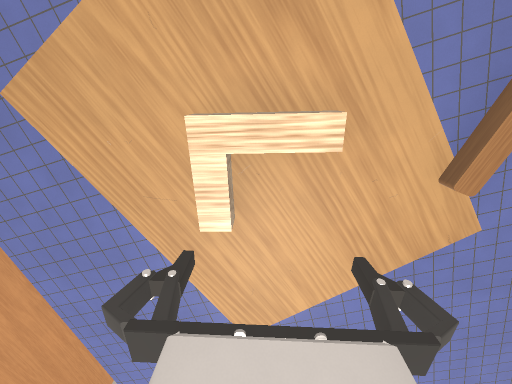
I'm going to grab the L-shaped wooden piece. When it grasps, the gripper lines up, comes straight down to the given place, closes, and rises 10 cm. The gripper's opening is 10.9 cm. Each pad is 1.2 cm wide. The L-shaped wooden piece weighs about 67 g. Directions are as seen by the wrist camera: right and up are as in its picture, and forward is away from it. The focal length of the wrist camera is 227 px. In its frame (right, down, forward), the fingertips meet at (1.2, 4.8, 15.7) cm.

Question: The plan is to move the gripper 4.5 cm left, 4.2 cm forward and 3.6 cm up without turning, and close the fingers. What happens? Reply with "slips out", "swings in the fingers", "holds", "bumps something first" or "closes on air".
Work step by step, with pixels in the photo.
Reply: Open fingertips: (156, 203) and (280, 207)
Their height above the table: 0.8 cm
Way in: clear.
The fingers overlap it by 1.5 cm from their tips.
Width at the pads: 2.7 cm
Once gripped, the pads press on it head-on.
Weight: about 67 g
Center of mass: (244, 154), 5.3 cm horizontally from the middle of where it's gripped
The pads can hold that.
Answer: holds

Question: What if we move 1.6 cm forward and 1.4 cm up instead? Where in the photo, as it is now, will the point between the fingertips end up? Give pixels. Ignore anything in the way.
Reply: (271, 235)

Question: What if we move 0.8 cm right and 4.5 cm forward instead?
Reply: (277, 245)

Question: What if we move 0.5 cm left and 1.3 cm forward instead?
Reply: (264, 255)
